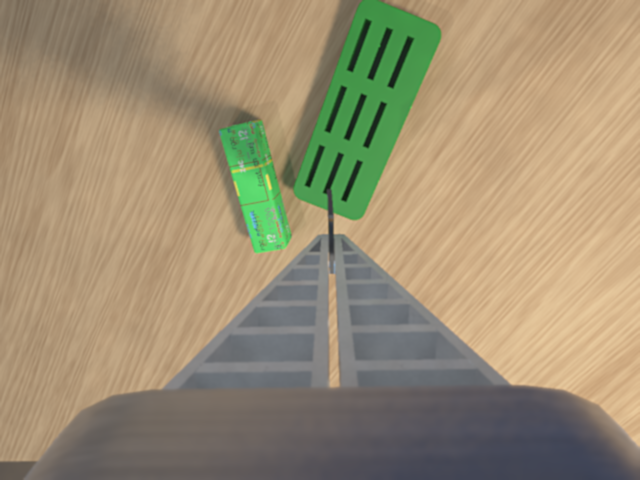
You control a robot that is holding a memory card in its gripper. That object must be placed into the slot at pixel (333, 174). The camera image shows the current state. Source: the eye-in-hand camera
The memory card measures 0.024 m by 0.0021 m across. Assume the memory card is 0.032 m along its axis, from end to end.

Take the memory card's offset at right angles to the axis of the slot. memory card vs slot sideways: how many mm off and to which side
4.0 mm, right
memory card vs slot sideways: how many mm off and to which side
4.0 mm, right
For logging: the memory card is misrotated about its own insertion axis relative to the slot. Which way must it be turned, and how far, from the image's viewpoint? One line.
clockwise 22 degrees
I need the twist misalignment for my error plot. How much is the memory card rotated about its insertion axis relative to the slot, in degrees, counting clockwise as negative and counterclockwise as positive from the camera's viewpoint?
22°
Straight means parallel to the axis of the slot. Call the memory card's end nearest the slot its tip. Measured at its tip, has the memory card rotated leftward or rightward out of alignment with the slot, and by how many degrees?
Leftward, 6°
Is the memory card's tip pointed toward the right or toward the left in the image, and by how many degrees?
Toward the left, 6°
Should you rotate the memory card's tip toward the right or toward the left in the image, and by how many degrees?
Toward the right, 6°
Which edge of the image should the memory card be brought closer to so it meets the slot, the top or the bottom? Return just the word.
top
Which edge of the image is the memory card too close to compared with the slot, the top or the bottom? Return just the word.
bottom
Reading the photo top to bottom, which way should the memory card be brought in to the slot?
Toward the top
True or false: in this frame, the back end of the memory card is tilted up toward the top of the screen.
False
